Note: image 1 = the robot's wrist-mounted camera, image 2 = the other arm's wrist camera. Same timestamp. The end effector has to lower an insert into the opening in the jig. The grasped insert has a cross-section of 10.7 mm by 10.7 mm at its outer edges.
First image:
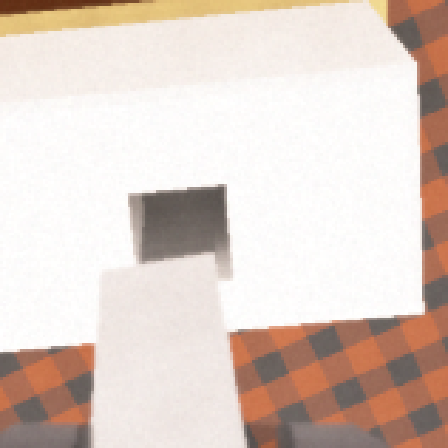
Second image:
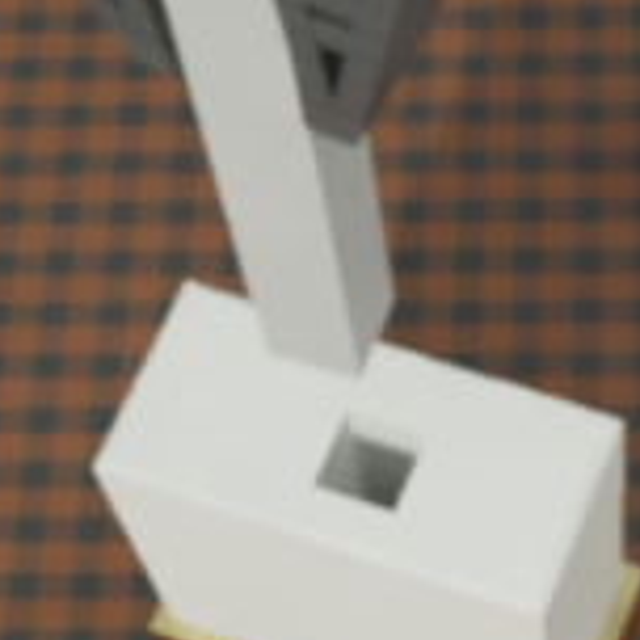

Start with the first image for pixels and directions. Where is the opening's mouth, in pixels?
(181, 237)

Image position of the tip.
(165, 314)

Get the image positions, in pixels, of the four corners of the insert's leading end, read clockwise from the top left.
(100, 268), (214, 251), (229, 358), (118, 374)

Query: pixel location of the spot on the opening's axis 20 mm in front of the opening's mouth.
(181, 292)

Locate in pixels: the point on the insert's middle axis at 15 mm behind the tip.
(169, 372)

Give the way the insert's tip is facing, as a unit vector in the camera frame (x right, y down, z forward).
[-0.03, -0.45, 0.89]

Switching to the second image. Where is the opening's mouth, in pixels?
(370, 461)

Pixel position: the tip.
(331, 327)

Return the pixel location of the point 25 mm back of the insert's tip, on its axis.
(302, 198)

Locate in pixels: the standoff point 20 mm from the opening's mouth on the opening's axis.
(350, 380)

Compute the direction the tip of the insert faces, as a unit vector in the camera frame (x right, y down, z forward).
[0.01, 0.32, 0.95]

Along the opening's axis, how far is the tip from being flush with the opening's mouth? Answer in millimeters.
29.0 mm

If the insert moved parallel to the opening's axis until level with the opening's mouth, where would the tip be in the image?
(362, 451)

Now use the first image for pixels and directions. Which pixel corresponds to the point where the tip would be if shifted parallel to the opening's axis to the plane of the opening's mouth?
(167, 230)

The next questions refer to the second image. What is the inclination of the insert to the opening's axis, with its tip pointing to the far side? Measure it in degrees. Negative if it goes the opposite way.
1.5

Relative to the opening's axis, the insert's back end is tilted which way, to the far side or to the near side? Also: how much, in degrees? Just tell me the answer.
1.5 degrees to the near side

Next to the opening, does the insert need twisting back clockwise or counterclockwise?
clockwise

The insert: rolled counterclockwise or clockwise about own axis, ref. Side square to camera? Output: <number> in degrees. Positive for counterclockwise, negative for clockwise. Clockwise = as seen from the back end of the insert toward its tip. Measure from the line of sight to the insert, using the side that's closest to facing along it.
-31.0

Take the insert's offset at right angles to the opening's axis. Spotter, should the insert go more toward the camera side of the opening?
Yes

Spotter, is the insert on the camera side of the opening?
No
